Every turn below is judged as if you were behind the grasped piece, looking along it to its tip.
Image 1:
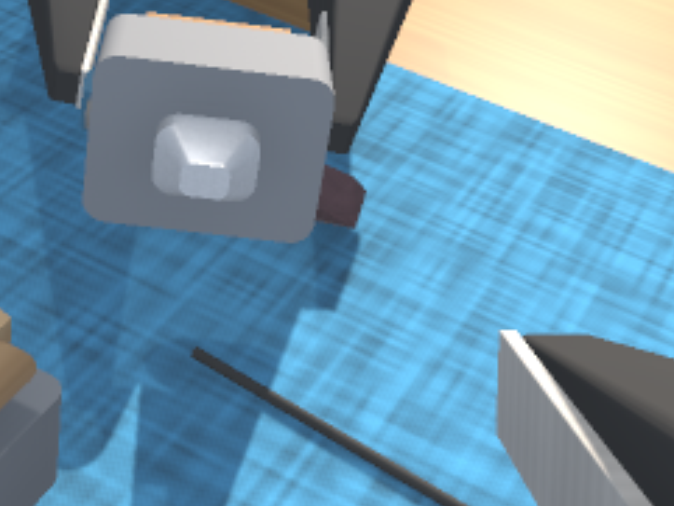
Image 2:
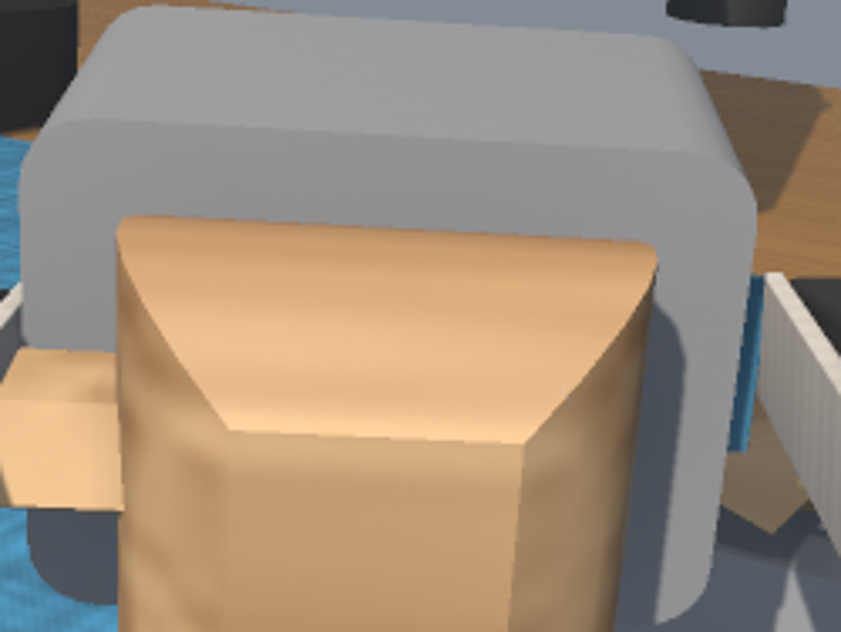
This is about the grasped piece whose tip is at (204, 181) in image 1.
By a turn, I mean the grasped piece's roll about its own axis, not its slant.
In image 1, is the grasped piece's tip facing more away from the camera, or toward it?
Toward
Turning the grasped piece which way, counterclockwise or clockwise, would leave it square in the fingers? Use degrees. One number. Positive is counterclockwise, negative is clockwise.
4
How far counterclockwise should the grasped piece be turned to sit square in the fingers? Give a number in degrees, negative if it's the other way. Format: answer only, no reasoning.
4
